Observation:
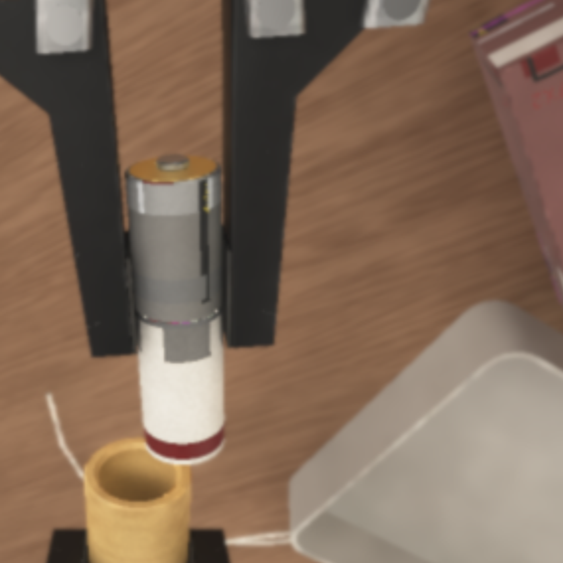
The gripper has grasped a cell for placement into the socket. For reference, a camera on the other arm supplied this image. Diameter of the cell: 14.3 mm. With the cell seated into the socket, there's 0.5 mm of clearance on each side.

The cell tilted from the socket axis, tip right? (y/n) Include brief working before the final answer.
Tip at (184, 441)
50 mm back along its center line: (172, 167)
If it were straight, that would be at (195, 173)
The difference has a component of 22.5 px left
At about 6.89 px/mm, that's 22.5 / 6.89 = 3.3 mm
Its rear end leans asin(3.3 / 50) = 4° that way, so its tip points right
Answer: yes

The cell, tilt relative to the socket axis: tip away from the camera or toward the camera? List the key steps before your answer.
If it were straight, the cell would be seen about 50° from end-on
It's seen about 54° from end-on
Its rear end leans 54 - 50 = 4° away from the camera, so its tip points toward the camera
Answer: toward

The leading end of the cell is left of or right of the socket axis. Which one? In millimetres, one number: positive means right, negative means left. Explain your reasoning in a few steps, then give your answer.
Tip at (184, 441), socket at (137, 470)
Gap along the axis ≈ 10.5 mm
Pushed straight in, it lands at (182, 484)
Its miss has a component of 45.1 px right
Scale that way ≈ 5.21 px/mm
Offset = 45.1 / 5.21 = 8.7 mm
Answer: +8.7

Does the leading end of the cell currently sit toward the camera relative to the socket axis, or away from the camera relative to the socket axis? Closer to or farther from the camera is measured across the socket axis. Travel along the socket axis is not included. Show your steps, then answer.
Tip at (184, 441), socket at (137, 470)
Gap along the axis ≈ 10.5 mm
Pushed straight in, it lands at (182, 484)
Its miss has a component of 12.3 px toward the camera
Scale that way ≈ 3.56 px/mm
Offset = 12.3 / 3.56 = 3.5 mm
Answer: toward
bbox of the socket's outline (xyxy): [98, 445, 176, 498]
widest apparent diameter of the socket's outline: 78 px
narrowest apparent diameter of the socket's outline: 53 px
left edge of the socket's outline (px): (98, 470)
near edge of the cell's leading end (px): (184, 466)
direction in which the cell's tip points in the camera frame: [0.07, 0.85, 0.52]
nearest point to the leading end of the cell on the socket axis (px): (137, 428)
